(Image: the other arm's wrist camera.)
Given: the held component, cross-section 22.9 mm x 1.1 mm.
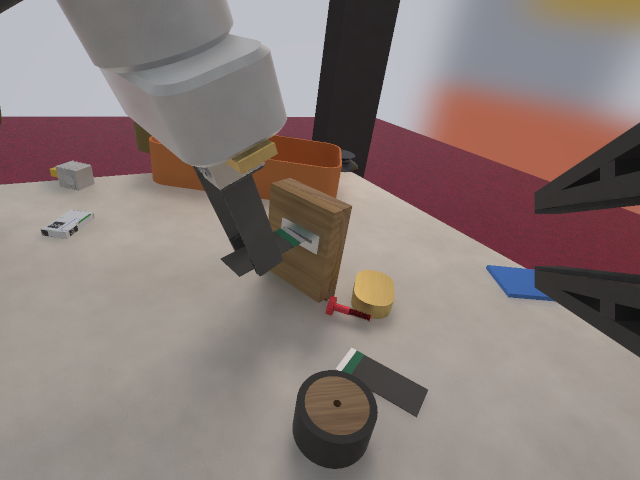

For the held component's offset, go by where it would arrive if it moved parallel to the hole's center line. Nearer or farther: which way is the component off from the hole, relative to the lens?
Farther
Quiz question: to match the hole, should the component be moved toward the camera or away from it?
Toward it
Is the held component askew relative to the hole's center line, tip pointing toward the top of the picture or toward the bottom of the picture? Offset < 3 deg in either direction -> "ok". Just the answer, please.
Up
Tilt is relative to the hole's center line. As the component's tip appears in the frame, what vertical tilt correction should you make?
Tip tilted down
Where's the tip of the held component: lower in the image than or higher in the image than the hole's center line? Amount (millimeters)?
Higher, 3 mm
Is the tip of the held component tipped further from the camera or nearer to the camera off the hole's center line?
Nearer
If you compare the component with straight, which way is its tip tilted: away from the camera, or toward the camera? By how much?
Toward the camera, 11.9 degrees
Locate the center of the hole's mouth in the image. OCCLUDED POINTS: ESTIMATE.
[299, 235]
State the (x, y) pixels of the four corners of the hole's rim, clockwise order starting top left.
[287, 227], [311, 241], [311, 243], [287, 230]
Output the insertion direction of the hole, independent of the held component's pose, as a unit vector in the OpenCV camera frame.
[0.64, -0.30, 0.71]
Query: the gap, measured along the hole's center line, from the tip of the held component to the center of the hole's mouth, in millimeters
1 mm
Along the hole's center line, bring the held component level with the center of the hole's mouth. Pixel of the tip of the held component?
[296, 232]
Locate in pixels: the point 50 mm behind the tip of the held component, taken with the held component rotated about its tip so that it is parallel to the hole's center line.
[240, 256]
